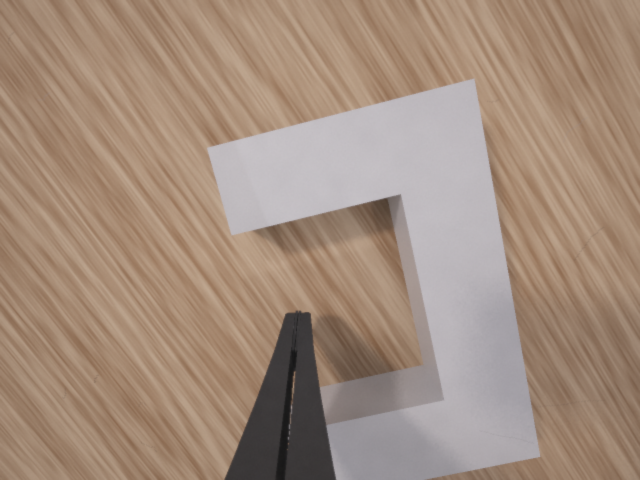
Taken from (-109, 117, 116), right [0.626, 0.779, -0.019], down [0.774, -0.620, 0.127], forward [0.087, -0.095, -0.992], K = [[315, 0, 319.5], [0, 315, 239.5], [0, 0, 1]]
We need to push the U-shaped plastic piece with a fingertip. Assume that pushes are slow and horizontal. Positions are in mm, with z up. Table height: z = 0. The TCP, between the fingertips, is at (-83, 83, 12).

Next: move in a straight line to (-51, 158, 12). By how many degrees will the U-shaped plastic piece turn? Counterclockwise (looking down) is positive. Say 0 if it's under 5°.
0
